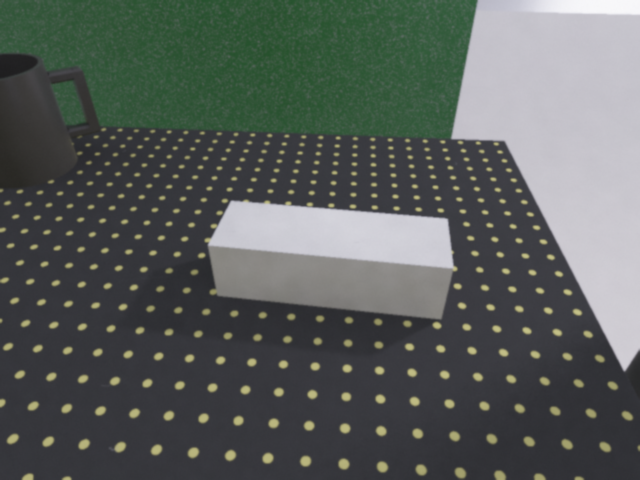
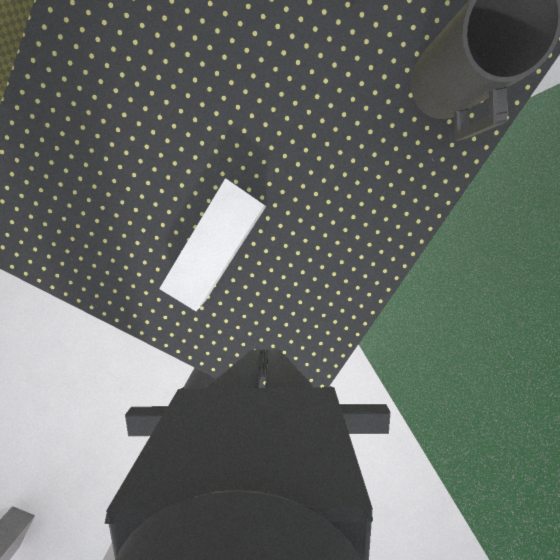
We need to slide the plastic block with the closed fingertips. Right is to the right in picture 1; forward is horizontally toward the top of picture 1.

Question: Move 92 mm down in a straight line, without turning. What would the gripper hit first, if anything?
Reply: Nothing
